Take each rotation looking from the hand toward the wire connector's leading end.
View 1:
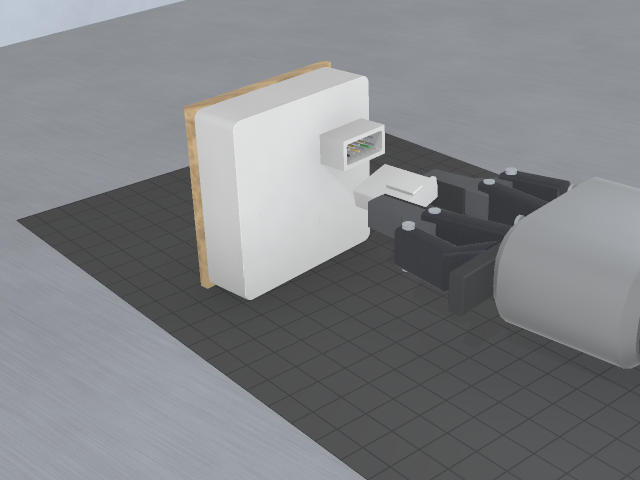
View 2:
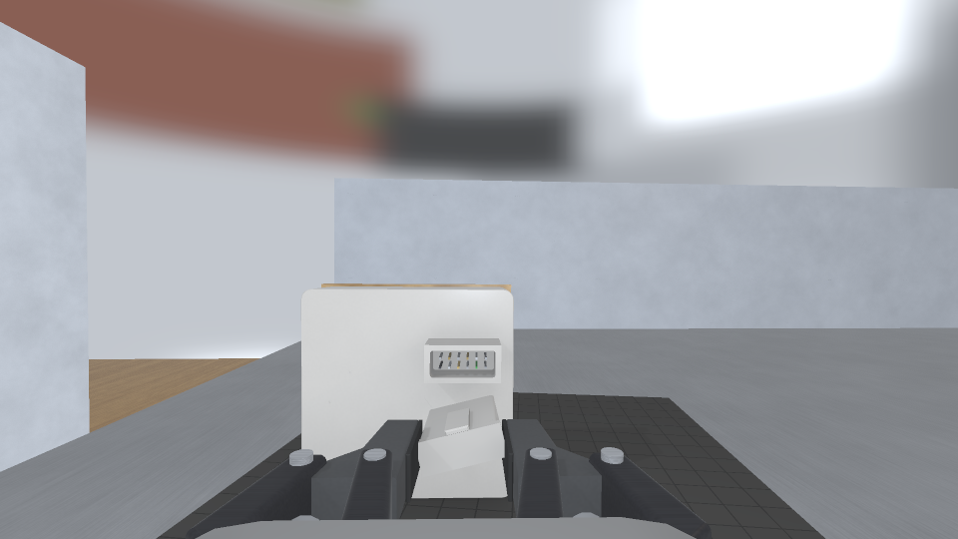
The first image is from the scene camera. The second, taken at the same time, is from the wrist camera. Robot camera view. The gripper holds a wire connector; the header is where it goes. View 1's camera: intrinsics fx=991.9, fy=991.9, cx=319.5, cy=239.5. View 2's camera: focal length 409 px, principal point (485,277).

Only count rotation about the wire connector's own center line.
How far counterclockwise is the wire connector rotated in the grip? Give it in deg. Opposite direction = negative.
14
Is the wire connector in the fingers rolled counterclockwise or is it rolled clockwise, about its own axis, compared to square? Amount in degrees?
14 degrees counterclockwise
